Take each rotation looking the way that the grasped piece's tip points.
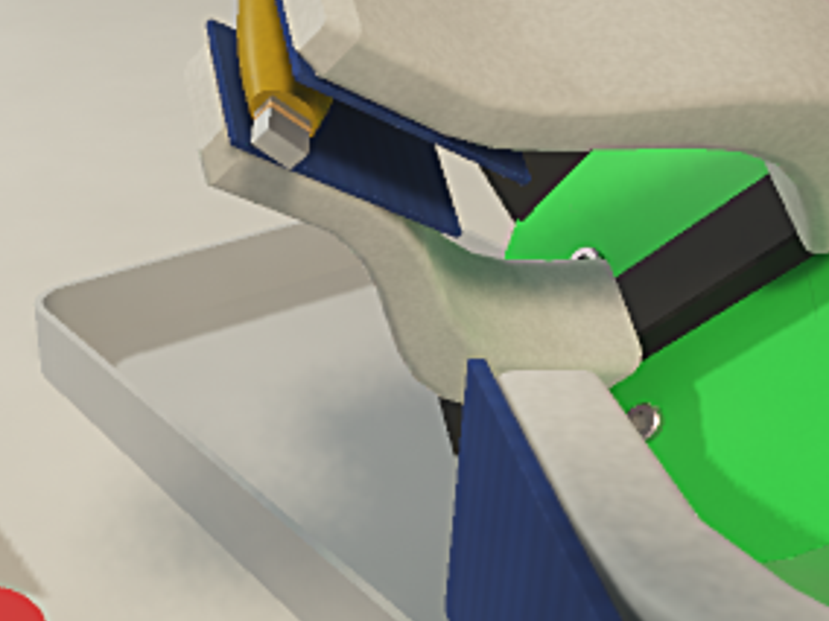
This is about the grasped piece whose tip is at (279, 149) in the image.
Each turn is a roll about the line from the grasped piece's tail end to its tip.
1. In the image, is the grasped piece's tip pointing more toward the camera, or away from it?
Toward
